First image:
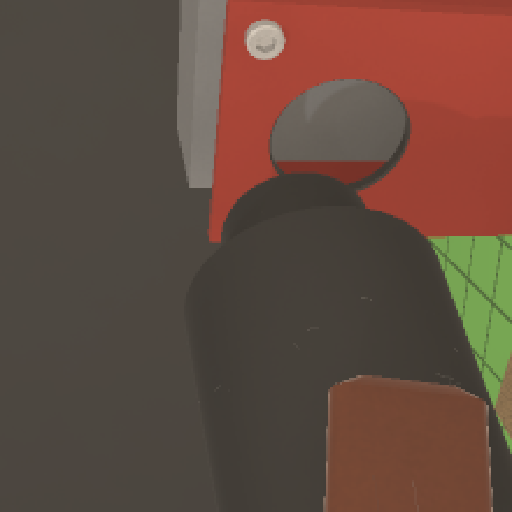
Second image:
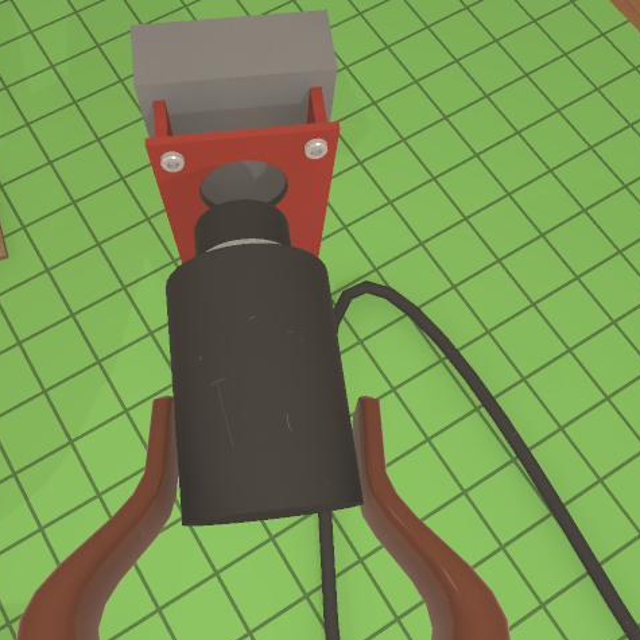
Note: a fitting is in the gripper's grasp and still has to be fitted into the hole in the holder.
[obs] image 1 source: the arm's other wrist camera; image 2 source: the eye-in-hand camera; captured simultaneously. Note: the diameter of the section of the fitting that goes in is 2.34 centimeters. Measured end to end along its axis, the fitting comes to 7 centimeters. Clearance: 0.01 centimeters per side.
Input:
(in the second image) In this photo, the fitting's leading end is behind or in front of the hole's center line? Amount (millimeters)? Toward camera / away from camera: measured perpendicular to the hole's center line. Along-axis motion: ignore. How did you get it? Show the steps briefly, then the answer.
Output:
The second image: tip at [240, 226], hole at [244, 190]
The first image: tip at [294, 227], hole at [340, 141]
Let g be the gap along the axis, d the offset away from the second image's camera, and s the offset to the right in the second image
s ≈ -1.9 mm
In the second image it looks 8.3 mm out along the axis: 0.81 g + 0.58 d = 8.3
In the first image it looks -11.1 mm across the axis (right is positive): 0.92 d + 0.4 s = -11.1
Solving: g = 18.3 mm, d = -11.2 mm
Answer: 11.2 mm in front
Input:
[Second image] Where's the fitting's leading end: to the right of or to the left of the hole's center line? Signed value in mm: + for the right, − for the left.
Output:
-1.9
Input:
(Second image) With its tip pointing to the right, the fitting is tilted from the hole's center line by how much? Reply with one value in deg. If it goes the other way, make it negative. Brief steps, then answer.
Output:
Tip at [240, 226]
50 mm back along its center line: [263, 424]
If it were straight, that would be at [263, 424]
The difference has a component of 0.0 px to the right
At about 4.48 px/mm, that's 0.0 / 4.48 = 0.0 mm
Its rear end leans asin(0.0 / 50) = 0° that way
Answer: 0
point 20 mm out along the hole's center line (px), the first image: [368, 224]
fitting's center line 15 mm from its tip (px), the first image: [313, 299]
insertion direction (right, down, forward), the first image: [-0.24, -0.82, 0.51]
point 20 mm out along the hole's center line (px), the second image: [251, 255]
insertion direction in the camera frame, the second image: [-0.12, -0.96, 0.26]
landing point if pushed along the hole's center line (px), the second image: [233, 164]
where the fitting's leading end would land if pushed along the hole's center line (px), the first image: [273, 150]
